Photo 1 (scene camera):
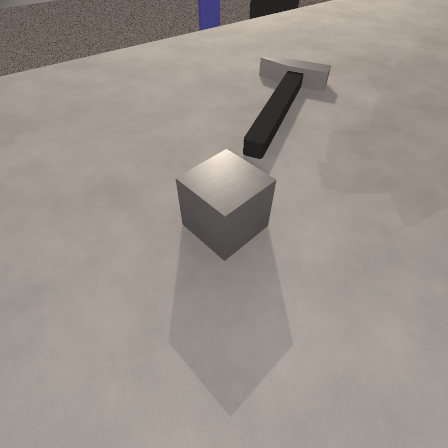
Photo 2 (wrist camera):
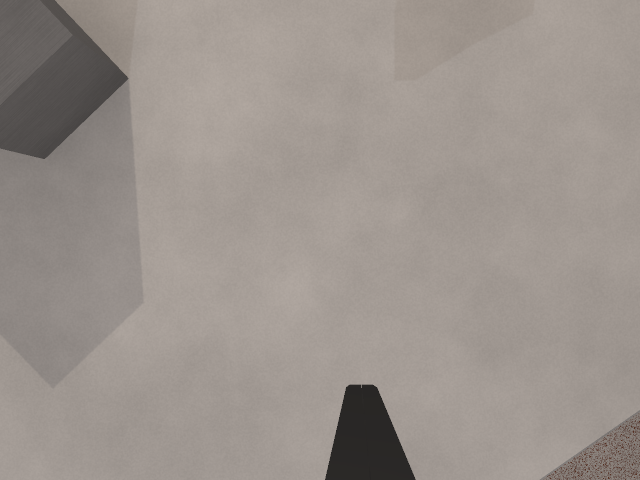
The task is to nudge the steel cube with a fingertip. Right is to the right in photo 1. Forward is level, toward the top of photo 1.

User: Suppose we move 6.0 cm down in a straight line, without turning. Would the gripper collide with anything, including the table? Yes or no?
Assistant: No
